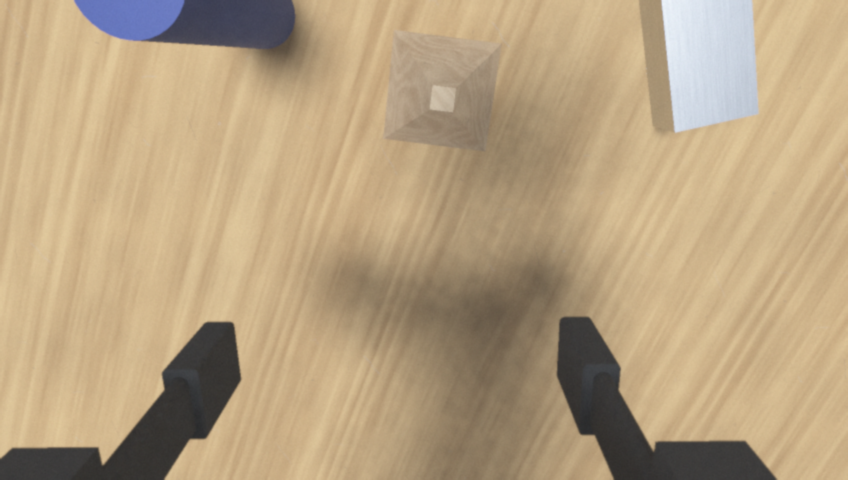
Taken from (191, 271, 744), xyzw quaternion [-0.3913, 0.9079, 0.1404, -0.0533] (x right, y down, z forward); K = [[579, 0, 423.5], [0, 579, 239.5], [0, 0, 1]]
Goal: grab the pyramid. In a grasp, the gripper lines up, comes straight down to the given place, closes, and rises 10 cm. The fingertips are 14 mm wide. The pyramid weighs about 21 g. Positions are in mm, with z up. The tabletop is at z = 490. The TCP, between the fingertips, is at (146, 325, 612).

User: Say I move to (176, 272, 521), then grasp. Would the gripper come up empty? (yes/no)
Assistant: no
